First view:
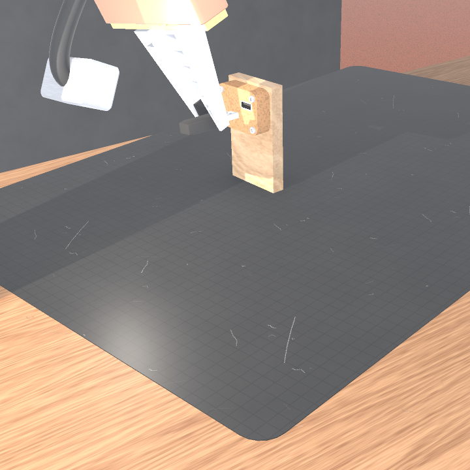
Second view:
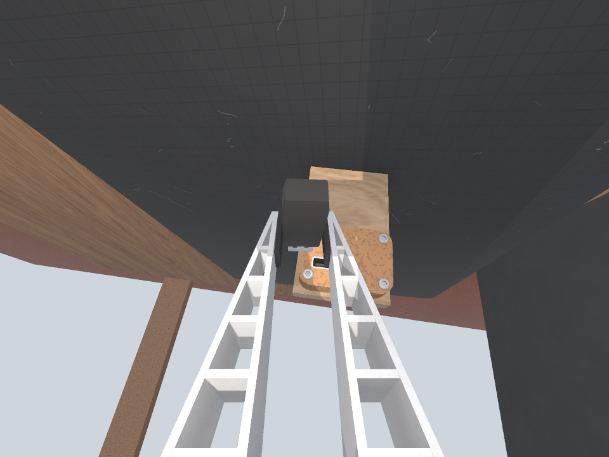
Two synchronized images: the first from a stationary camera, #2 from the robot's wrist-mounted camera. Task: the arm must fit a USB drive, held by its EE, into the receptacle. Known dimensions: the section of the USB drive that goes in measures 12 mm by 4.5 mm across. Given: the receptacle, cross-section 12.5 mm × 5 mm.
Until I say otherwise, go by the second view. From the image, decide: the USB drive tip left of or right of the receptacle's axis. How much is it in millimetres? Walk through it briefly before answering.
Tip at [300, 247], receptacle at [324, 263]
Gap along the axis ≈ 23.3 mm
Pushed straight in, it lands at [300, 262]
Its miss has a component of 23.6 px left
Scale that way ≈ 1.76 px/mm
Offset = 23.6 / 1.76 = 13.4 mm
Answer: Left, 13.4 mm
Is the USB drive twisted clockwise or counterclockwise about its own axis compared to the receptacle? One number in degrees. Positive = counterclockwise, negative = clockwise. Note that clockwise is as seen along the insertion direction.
+7
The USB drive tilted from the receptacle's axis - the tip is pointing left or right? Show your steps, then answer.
Tip at [300, 247]
30 mm back along its center line: [303, 217]
If it were straight, that would be at [299, 218]
The difference has a component of 4.0 px right
At about 2.59 px/mm, that's 4.0 / 2.59 = 1.5 mm
Its back end leans asin(1.5 / 30) = 3° that way, so its tip points left
Answer: Left
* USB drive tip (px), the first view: [234, 114]
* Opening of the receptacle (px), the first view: [246, 105]
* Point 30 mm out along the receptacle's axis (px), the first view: [218, 113]
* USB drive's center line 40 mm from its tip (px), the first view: [193, 126]
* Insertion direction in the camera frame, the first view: [0.78, -0.31, 0.55]
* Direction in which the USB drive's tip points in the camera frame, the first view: [0.81, -0.31, 0.50]
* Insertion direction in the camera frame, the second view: [0.00, 0.44, 0.90]
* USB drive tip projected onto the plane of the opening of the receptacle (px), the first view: [256, 108]
